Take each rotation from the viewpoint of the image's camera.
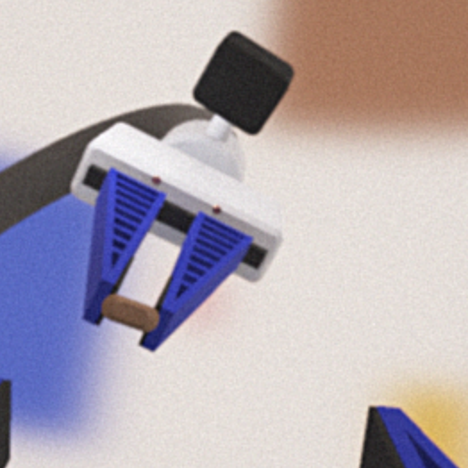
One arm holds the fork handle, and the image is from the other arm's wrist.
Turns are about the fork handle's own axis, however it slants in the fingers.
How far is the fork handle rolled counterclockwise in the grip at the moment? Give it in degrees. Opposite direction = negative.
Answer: 5.7
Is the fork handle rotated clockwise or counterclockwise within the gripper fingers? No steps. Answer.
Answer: counterclockwise
